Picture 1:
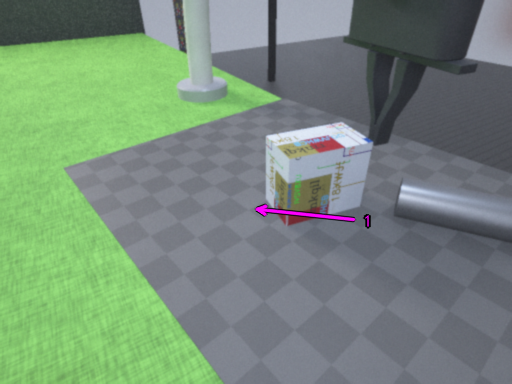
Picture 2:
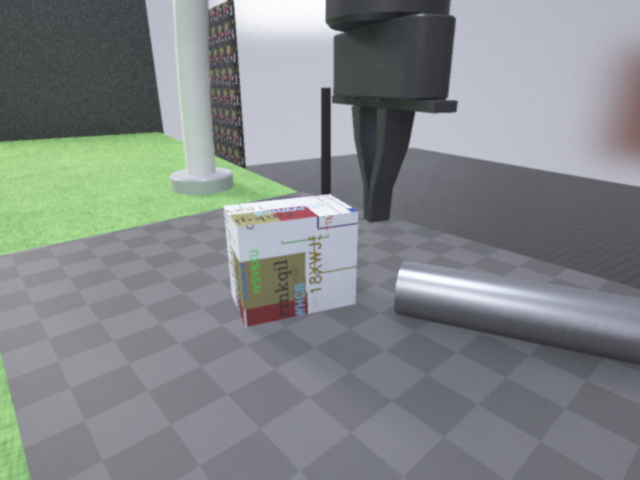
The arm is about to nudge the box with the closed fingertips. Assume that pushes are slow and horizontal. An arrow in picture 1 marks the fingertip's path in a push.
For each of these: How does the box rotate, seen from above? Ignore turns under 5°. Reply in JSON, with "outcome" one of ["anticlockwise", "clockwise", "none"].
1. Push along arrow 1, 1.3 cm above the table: {"outcome": "clockwise"}
